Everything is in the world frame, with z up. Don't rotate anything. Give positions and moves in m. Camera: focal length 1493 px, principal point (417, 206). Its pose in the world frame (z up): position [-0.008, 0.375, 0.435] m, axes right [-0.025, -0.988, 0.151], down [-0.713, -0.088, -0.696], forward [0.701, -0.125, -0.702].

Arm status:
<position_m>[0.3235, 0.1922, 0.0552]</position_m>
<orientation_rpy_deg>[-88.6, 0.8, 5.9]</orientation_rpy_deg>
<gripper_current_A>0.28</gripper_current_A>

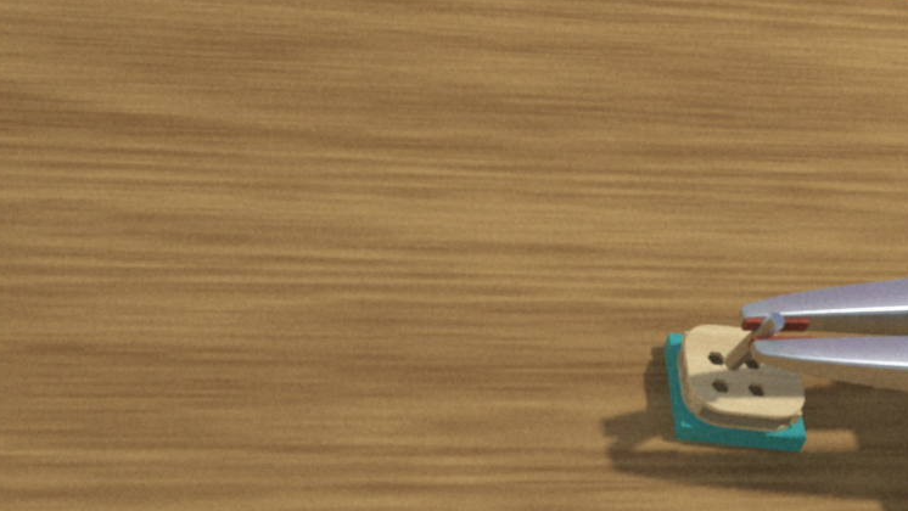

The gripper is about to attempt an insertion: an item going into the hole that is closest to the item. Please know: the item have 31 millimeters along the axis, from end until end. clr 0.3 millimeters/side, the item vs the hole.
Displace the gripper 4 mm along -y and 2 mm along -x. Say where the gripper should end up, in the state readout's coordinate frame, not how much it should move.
[0.3215, 0.1882, 0.0552]
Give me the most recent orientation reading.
[-88.6, 0.8, 5.9]
